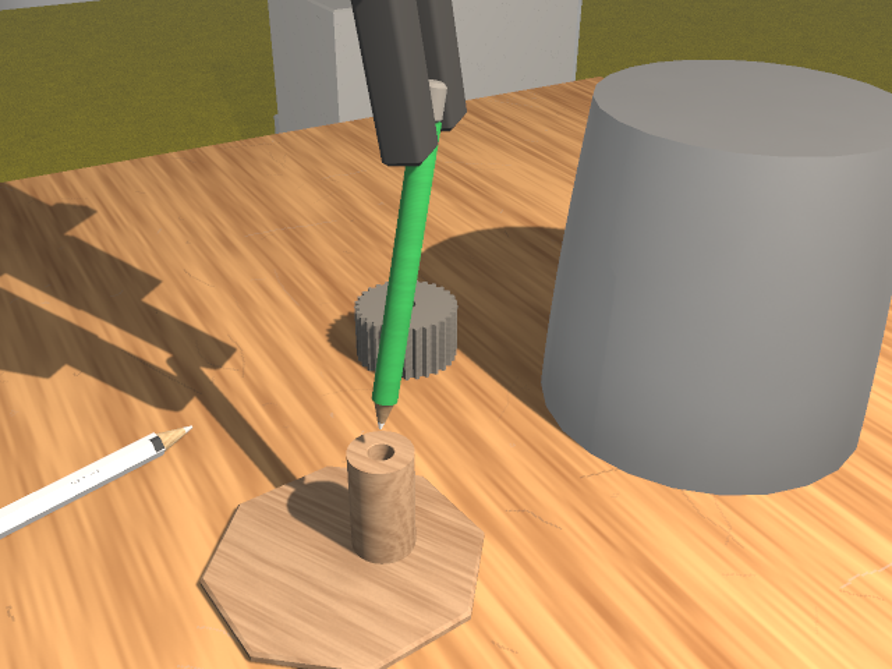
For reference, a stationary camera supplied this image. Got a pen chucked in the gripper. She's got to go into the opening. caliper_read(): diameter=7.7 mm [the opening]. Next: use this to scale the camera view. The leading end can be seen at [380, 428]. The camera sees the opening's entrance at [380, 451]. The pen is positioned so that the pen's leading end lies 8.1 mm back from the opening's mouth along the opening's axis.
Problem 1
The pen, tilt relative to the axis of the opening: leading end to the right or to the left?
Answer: Left

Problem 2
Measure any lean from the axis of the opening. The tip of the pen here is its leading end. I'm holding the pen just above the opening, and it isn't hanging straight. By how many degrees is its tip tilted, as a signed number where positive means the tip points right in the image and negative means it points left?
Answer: -9°

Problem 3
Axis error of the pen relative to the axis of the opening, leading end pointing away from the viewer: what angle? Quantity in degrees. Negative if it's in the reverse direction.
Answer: -8

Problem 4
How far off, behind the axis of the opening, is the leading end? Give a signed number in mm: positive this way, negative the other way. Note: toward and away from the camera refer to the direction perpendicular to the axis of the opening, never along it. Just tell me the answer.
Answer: 0.0
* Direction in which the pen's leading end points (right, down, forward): [-0.16, 0.91, 0.39]
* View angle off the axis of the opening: 51°
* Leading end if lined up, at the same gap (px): [379, 428]
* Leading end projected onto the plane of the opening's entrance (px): [381, 451]
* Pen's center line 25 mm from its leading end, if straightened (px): [377, 353]
